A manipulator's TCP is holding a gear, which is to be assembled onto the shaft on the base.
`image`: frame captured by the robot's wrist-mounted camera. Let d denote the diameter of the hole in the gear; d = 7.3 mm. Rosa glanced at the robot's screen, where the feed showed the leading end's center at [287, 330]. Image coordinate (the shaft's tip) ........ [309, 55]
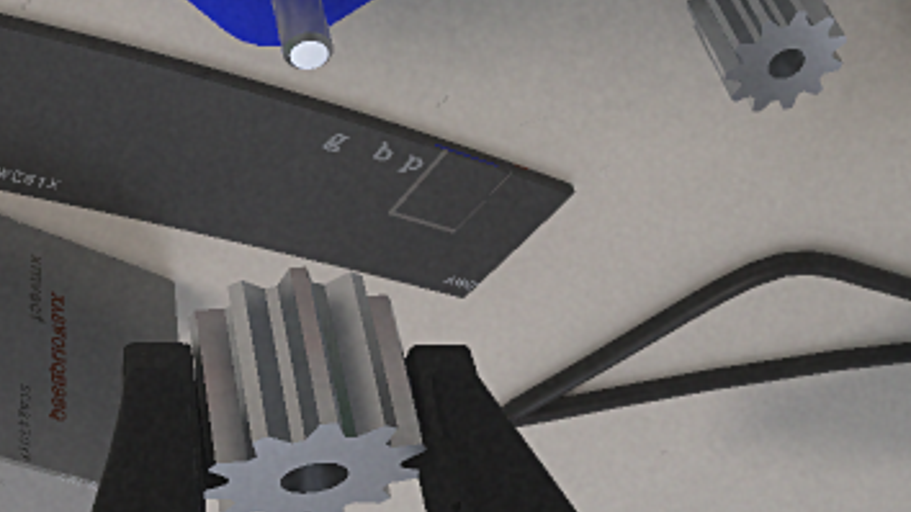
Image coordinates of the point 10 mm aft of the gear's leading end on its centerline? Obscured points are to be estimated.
[302, 408]
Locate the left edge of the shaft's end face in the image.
[290, 58]
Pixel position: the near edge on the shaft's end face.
[306, 41]
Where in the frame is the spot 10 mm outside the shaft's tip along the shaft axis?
[320, 107]
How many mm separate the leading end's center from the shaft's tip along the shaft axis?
43.0 mm
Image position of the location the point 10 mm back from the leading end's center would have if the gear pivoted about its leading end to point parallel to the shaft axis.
[298, 408]
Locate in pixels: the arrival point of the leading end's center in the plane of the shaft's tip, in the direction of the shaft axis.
[246, 65]
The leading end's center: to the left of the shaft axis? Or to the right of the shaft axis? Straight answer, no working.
Left
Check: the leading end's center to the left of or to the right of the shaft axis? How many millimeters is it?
8.6 mm left
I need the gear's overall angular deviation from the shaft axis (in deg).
3
